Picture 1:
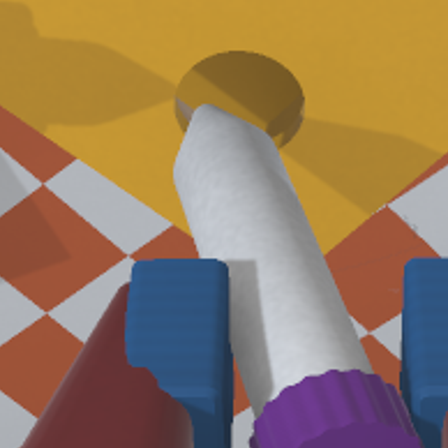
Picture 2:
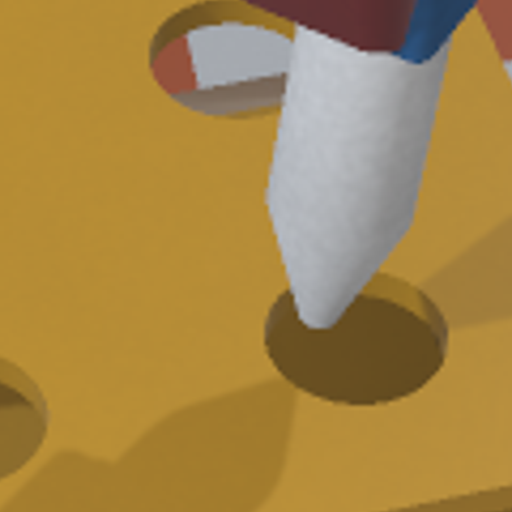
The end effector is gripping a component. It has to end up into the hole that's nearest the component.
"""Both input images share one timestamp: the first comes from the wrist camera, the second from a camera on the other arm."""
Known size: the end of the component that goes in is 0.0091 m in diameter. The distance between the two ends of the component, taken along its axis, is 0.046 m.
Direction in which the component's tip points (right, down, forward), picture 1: [-0.22, -0.62, 0.75]
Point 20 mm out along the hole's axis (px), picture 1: (232, 247)
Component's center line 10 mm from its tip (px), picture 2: (344, 181)
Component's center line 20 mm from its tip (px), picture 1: (258, 251)
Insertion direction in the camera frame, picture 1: [0.03, -0.65, 0.76]
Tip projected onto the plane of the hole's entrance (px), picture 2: (314, 354)
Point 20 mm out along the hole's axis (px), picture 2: (377, 102)
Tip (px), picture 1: (205, 114)
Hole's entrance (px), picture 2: (356, 335)
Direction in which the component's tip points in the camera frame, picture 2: [-0.14, 0.74, 0.66]
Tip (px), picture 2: (317, 318)
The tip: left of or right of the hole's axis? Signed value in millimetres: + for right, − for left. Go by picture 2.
-3
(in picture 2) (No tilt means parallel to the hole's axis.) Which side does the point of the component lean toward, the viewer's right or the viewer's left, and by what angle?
The viewer's left, 6°
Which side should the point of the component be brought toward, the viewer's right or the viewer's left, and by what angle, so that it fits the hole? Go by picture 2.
The viewer's right, 6°
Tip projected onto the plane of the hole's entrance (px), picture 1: (207, 93)
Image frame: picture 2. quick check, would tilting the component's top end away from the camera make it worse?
yes
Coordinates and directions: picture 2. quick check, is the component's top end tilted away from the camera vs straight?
yes
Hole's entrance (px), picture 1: (239, 106)
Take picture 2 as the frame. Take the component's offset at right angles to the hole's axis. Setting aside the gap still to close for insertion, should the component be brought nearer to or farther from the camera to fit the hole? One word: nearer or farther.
farther
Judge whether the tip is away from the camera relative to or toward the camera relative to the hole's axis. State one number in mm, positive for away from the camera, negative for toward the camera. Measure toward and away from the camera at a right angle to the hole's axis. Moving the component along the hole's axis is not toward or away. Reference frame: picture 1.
-1
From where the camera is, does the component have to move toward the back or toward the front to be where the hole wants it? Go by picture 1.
back
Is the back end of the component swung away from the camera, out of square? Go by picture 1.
No
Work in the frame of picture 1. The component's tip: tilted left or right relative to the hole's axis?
Left
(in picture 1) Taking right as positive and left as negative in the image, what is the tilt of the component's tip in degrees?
-15°
